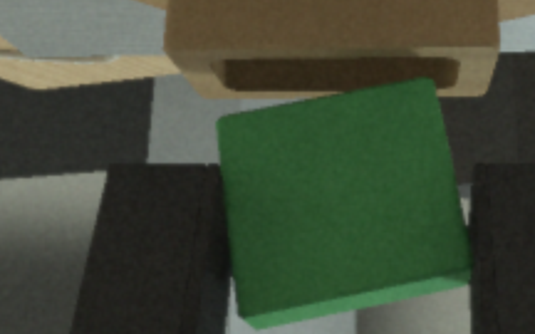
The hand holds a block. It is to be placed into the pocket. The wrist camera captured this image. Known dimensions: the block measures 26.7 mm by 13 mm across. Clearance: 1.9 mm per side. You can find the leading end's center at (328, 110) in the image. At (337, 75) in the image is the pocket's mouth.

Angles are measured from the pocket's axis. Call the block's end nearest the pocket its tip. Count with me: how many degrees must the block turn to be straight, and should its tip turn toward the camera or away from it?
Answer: 6 degrees, toward the camera.

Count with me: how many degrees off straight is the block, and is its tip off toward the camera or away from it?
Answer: 6 degrees, away from the camera.
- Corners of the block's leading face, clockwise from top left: (218, 116), (428, 75), (427, 105), (233, 143)

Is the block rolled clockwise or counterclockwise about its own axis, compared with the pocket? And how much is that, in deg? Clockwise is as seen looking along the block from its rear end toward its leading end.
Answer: 0°
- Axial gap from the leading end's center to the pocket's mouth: 4 mm
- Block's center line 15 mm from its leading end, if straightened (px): (325, 235)
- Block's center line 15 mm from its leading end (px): (348, 231)

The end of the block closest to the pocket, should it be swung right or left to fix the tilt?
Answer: It should be swung right.

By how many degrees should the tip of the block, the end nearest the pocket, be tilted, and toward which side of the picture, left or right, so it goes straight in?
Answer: 10° to the right
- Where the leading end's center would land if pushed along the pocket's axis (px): (328, 76)
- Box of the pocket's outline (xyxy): [204, 56, 462, 92]
